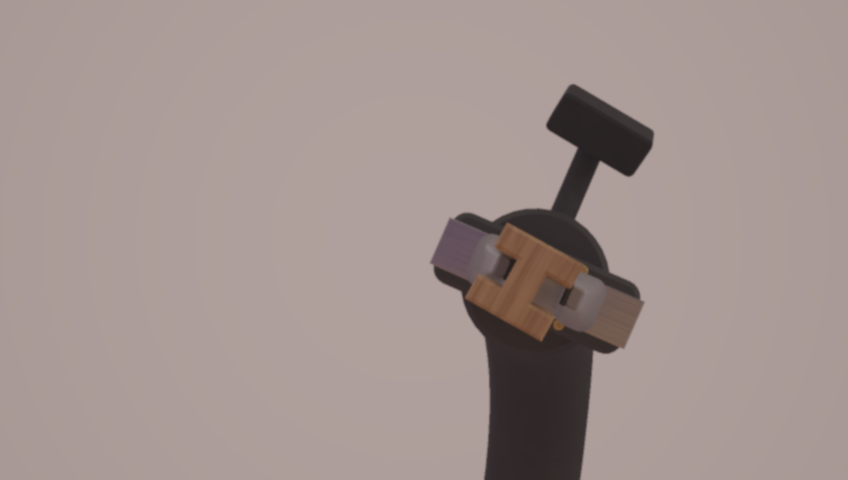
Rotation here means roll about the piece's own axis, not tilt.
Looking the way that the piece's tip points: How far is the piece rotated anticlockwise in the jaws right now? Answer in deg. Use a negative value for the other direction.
5
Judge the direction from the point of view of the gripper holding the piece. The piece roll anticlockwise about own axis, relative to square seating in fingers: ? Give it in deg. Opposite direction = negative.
5
